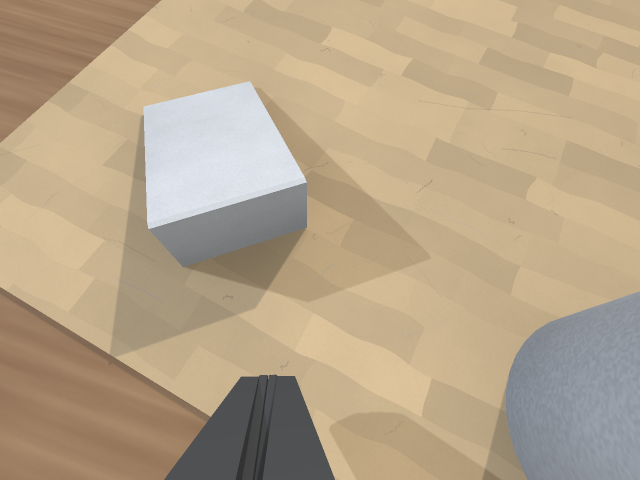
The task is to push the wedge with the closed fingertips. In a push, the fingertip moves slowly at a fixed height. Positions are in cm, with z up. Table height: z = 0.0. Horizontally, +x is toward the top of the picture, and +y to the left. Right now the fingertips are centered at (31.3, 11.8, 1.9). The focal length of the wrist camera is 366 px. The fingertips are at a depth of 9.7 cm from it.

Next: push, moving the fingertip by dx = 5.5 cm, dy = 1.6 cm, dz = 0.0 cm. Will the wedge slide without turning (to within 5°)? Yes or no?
Yes

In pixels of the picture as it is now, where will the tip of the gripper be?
(228, 203)

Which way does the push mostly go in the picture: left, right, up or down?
up

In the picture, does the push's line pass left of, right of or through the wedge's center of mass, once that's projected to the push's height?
Through it

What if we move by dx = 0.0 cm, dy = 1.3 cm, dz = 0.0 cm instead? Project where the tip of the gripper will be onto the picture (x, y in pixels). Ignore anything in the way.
(218, 387)

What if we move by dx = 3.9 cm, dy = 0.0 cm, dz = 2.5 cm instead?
(268, 211)
